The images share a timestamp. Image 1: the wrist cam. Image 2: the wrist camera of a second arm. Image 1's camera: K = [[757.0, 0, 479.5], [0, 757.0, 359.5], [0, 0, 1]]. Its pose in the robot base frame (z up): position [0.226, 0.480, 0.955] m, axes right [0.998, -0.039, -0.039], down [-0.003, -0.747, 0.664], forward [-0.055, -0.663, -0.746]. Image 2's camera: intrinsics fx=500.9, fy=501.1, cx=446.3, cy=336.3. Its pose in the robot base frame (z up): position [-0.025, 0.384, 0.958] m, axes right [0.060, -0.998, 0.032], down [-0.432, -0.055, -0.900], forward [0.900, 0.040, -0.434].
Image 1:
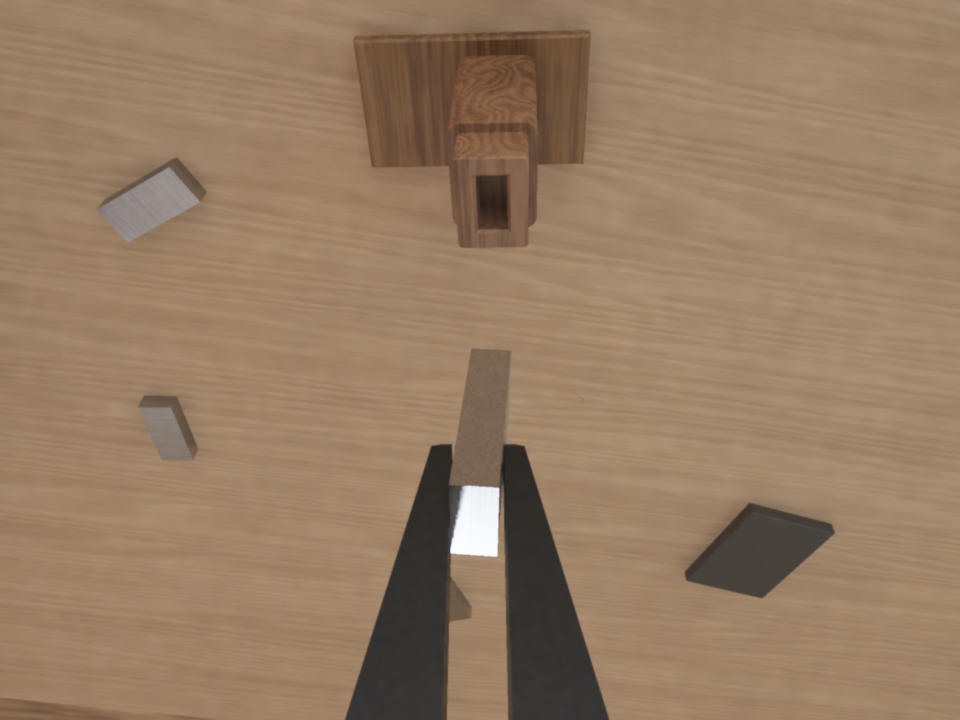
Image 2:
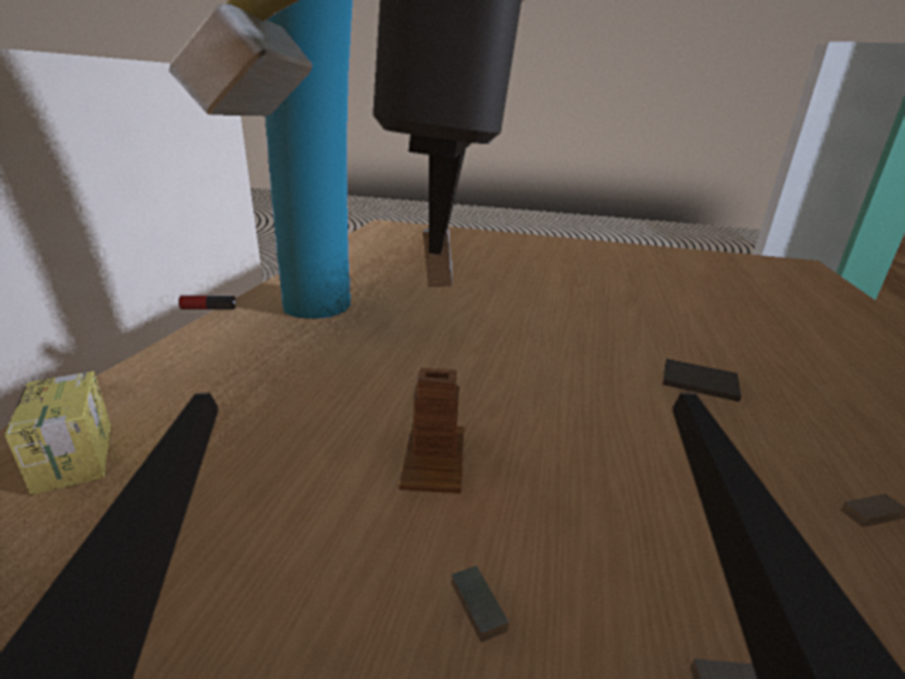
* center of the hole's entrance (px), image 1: [492, 205]
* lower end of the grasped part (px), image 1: [490, 381]
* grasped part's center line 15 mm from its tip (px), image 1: [482, 446]
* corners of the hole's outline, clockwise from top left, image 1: [475, 177], [507, 177], [507, 231], [478, 231]
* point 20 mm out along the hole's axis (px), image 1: [489, 259]
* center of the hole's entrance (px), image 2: [437, 374]
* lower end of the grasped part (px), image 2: [440, 284]
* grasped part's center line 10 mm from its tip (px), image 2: [439, 266]
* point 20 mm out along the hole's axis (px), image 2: [438, 343]
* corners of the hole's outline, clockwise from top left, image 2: [426, 371], [448, 372], [448, 378], [425, 376]
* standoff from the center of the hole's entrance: 53.4 mm
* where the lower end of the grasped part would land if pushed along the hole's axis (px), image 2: [438, 373]
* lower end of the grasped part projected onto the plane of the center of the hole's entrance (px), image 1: [497, 206]
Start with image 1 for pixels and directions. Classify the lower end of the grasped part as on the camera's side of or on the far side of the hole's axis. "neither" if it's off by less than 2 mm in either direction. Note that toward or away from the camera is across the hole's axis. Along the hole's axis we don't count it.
neither
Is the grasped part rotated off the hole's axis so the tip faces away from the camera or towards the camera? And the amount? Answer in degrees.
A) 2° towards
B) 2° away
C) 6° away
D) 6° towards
C
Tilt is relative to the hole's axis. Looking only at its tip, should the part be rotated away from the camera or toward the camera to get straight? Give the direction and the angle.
Toward the camera, 6°
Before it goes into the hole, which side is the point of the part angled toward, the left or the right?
It's angled toward the right.
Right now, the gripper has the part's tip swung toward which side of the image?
Right
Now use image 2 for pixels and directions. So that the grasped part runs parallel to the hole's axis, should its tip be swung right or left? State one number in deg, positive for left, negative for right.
6
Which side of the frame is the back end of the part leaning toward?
Left
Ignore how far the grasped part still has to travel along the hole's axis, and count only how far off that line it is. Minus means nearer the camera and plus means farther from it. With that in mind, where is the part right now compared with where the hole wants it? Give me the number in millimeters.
+1.2 mm
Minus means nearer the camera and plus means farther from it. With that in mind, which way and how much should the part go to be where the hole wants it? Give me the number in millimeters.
-1.2 mm
